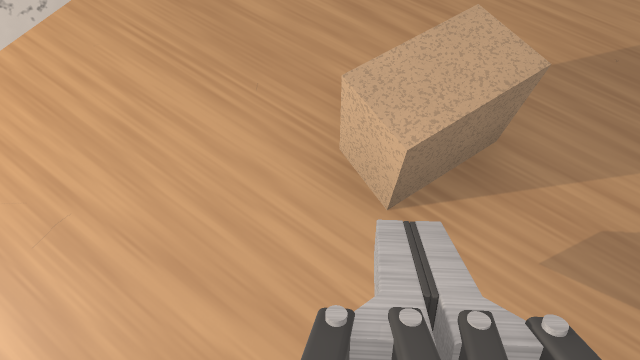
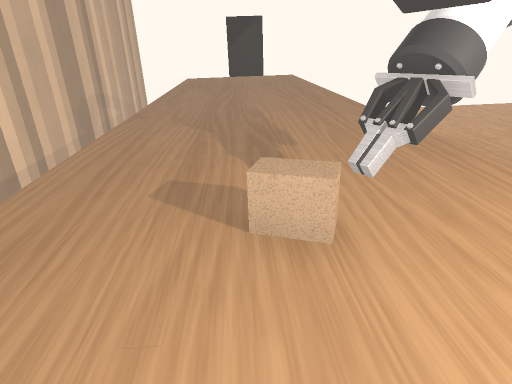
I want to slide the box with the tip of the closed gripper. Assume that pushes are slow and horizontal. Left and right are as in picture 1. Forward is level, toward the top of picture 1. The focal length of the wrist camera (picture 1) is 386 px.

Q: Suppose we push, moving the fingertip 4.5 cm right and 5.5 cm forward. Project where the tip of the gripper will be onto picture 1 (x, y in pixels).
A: (511, 99)

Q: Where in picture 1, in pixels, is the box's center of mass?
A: (430, 112)

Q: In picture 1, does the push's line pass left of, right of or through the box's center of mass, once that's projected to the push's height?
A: Right of it

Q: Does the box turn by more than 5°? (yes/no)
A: yes

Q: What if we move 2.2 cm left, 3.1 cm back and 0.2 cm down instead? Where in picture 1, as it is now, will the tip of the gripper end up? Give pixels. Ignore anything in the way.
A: (338, 348)
